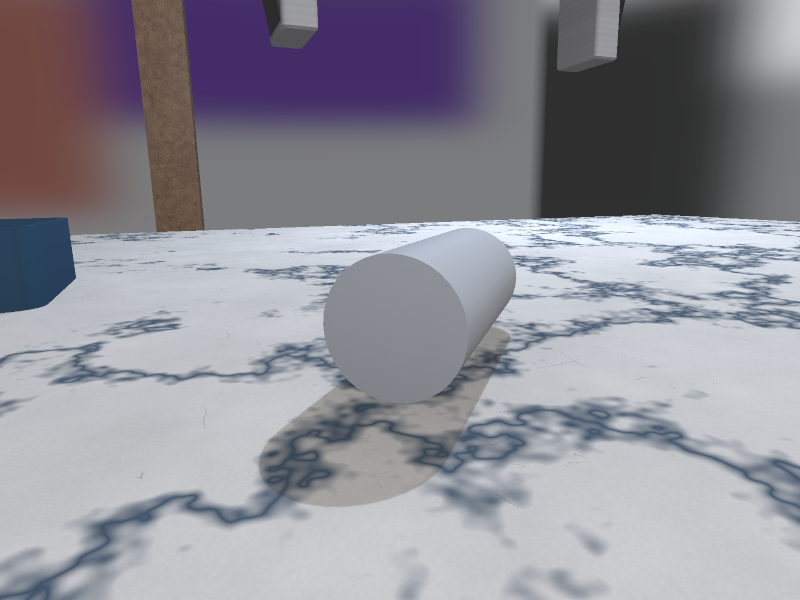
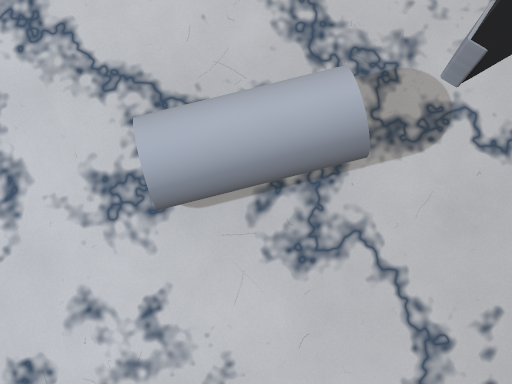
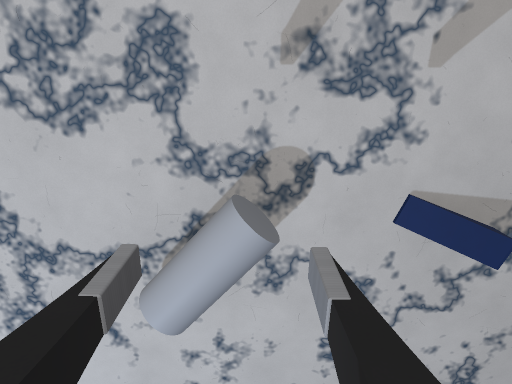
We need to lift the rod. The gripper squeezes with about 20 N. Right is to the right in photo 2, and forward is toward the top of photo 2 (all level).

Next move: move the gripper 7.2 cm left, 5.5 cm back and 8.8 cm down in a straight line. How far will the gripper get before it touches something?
About 7.9 cm
